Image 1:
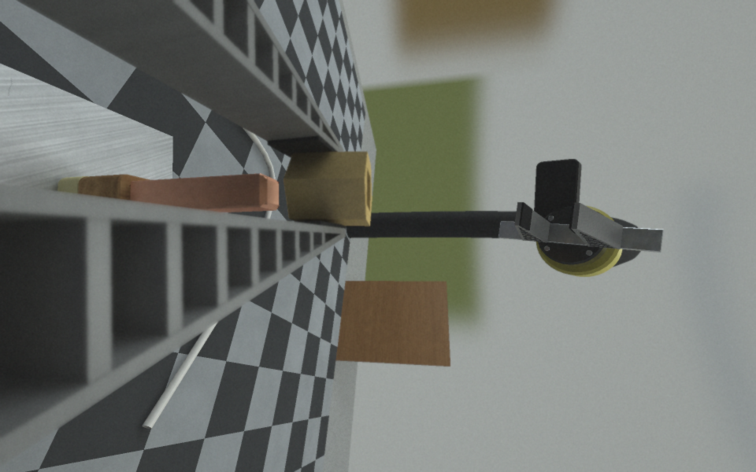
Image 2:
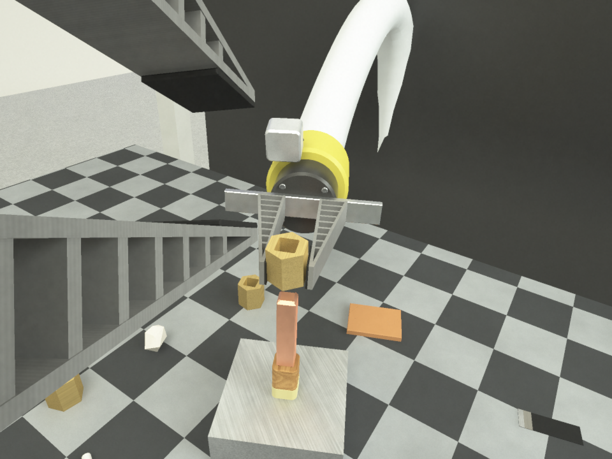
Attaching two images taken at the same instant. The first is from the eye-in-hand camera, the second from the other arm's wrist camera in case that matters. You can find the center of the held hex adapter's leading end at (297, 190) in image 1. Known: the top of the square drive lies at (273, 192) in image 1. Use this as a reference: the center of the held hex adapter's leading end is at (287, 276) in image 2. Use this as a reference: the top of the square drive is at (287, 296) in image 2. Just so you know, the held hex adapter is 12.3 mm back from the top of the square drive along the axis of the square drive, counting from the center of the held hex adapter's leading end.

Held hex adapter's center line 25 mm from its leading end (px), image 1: (365, 190)
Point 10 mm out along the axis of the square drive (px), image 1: (297, 191)
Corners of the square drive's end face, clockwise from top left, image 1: (265, 176), (279, 182), (279, 207), (265, 204)
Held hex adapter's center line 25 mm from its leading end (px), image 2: (287, 246)
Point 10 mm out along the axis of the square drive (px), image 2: (287, 284)
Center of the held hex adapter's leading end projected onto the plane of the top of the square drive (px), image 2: (287, 291)
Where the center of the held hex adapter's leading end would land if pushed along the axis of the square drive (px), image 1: (266, 192)
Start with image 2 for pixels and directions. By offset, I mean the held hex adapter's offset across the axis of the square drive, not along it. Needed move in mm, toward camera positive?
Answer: 5 mm
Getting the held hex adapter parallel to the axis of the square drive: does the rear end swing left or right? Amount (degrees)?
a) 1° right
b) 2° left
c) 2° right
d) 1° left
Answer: c
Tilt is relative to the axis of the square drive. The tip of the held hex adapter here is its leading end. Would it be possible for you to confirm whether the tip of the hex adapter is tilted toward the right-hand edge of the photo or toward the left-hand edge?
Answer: It is tilted toward the right-hand edge.
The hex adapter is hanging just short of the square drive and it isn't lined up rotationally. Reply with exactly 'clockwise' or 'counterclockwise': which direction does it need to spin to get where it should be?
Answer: counterclockwise
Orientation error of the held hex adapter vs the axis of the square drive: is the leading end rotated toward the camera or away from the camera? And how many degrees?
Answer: Away, 6°
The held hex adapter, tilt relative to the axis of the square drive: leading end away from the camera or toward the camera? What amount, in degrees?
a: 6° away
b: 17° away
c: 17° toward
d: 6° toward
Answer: a
